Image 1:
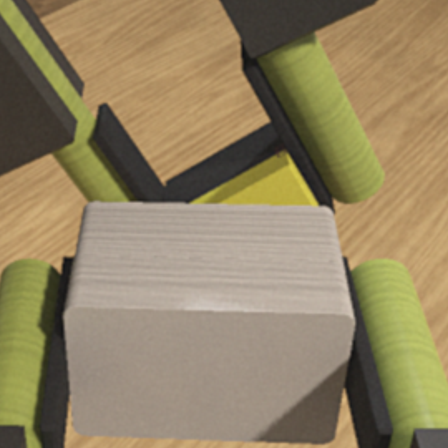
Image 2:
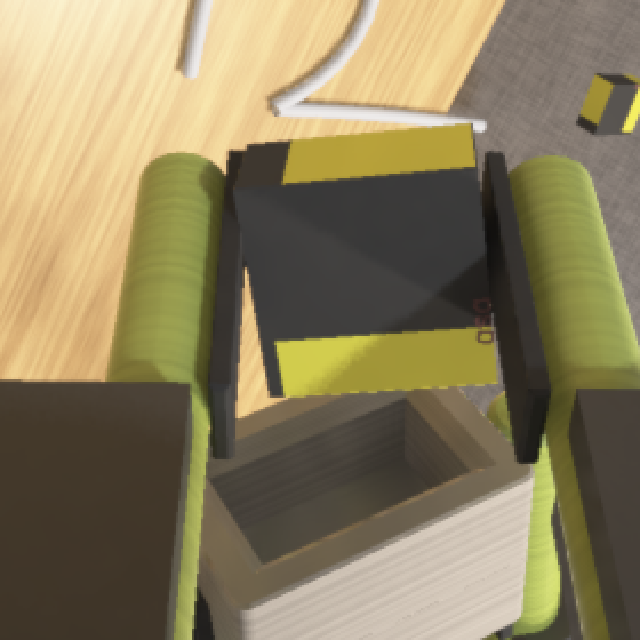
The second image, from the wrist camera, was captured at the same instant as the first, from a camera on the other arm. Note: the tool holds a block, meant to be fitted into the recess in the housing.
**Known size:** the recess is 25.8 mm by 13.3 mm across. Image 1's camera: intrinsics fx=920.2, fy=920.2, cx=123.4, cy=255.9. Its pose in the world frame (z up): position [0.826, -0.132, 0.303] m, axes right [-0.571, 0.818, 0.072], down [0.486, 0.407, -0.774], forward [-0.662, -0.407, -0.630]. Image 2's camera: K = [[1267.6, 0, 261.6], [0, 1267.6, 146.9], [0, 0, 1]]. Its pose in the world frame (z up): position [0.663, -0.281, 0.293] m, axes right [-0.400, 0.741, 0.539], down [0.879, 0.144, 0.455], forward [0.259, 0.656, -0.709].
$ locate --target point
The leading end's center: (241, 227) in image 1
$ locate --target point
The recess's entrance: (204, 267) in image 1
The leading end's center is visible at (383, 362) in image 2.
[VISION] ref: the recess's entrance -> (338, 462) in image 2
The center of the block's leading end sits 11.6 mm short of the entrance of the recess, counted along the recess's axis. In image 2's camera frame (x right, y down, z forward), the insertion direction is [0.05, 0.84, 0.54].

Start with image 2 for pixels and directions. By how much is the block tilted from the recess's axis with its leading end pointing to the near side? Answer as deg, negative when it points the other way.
+9

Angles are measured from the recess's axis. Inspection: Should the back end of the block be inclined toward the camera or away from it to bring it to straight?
The back end should be inclined 9° toward the camera.

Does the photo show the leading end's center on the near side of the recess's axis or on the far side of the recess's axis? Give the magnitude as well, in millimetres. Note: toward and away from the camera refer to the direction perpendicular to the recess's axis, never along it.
Far side, 3.5 mm

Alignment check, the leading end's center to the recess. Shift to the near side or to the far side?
Near side

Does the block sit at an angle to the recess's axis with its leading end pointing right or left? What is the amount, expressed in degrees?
Right, 6°

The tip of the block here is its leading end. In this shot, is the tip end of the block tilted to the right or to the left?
It's tilted to the right.

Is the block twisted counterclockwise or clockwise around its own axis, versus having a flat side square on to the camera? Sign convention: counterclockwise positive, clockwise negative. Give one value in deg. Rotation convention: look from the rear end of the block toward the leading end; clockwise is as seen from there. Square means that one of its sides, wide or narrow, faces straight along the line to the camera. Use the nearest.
-5

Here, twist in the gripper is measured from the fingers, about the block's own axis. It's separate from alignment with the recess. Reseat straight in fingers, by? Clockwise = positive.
-4°

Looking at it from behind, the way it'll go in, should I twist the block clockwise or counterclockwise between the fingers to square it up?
counterclockwise

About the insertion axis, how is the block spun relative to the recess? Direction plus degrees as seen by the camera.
CW 32°

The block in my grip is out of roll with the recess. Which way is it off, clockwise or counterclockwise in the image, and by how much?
Clockwise, by 32°.

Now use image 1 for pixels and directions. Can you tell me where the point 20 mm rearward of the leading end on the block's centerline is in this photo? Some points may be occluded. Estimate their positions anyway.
(235, 182)

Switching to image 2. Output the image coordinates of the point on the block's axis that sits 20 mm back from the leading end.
(361, 194)

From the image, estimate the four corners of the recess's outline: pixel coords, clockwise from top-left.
(207, 467), (405, 385), (471, 458), (261, 552)

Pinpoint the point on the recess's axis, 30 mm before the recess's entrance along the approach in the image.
(332, 244)

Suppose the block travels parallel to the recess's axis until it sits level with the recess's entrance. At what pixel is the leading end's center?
(383, 439)

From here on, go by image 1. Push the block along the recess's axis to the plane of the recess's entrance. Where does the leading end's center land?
(244, 271)

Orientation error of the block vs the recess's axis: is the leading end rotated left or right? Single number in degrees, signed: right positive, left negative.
+1

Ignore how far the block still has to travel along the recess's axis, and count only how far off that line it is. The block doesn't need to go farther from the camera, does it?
No, it doesn't.

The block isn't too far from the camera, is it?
Yes, it is.
